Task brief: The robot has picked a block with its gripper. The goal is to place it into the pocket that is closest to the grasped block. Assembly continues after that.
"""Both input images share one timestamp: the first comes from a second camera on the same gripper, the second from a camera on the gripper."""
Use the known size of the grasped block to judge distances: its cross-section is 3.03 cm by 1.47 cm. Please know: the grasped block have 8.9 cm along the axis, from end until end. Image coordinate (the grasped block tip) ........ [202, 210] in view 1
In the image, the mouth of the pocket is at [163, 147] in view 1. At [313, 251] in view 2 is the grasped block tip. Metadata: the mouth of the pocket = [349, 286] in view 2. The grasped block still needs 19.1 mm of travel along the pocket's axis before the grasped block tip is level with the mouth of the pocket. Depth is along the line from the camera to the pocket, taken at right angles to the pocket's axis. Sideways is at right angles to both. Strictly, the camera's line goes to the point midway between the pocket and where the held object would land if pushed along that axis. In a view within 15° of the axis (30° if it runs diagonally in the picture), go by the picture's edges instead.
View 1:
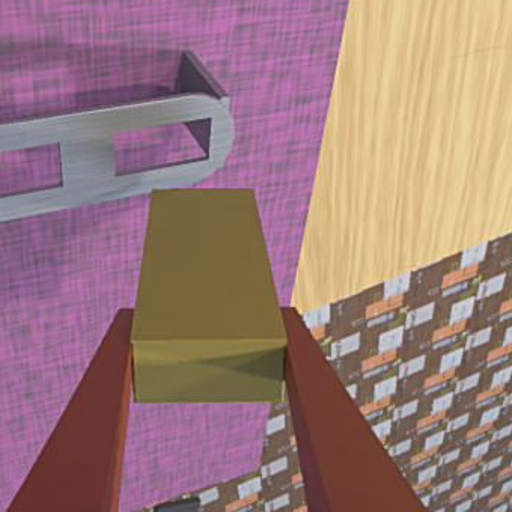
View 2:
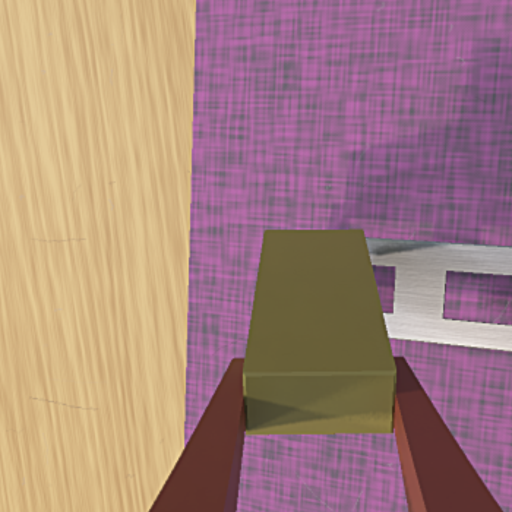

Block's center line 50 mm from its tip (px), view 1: [205, 284]
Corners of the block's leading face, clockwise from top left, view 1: [154, 189], [251, 189], [250, 230], [155, 231]
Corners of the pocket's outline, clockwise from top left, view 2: [306, 260], [396, 266], [393, 314], [304, 305]
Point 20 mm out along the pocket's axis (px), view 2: [329, 292]
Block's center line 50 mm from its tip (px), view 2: [316, 321]
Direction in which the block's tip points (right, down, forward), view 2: [-0.01, -0.43, 0.90]
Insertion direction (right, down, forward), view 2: [0.36, -0.13, 0.93]
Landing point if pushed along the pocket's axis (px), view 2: [334, 249]
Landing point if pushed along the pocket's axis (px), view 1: [180, 176]

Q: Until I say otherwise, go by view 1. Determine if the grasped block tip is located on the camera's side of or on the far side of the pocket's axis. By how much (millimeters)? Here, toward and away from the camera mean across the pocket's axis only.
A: Far side, 13.4 mm

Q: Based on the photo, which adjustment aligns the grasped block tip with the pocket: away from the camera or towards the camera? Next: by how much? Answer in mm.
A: Towards, 13.4 mm

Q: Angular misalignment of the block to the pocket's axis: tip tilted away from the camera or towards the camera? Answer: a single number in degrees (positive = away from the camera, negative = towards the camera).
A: 26

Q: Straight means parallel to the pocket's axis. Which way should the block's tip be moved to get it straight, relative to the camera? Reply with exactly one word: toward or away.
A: toward

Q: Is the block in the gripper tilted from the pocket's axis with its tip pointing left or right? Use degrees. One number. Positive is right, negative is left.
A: 11

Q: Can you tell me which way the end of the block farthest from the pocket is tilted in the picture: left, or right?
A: Left

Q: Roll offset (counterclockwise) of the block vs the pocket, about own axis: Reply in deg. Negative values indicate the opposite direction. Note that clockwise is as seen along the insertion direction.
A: 0
